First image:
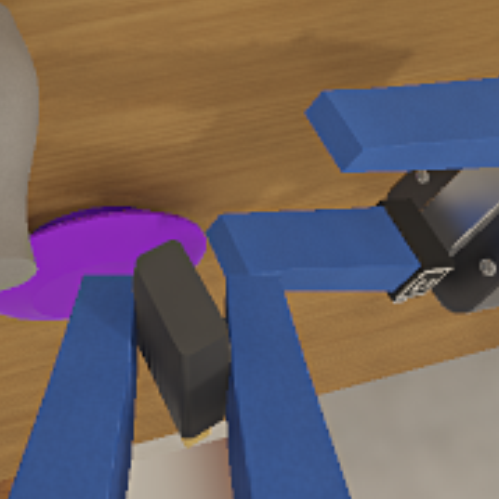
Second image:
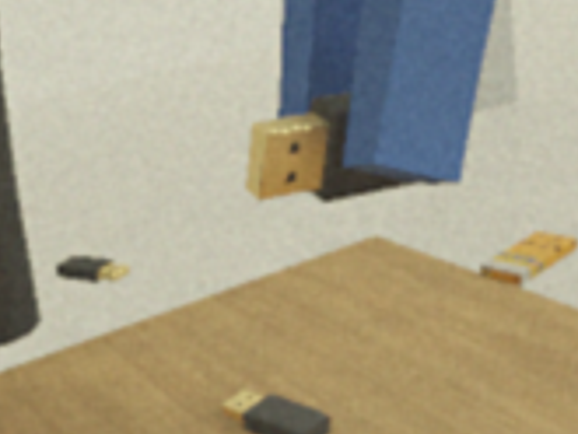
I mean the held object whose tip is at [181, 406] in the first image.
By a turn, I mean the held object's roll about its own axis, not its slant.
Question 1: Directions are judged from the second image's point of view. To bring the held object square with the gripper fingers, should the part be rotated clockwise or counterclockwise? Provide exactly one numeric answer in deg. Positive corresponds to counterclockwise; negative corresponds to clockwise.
28
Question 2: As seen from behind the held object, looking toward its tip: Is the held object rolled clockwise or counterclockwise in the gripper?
counterclockwise
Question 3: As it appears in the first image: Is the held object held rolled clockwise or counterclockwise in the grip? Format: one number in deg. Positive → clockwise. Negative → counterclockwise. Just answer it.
-28
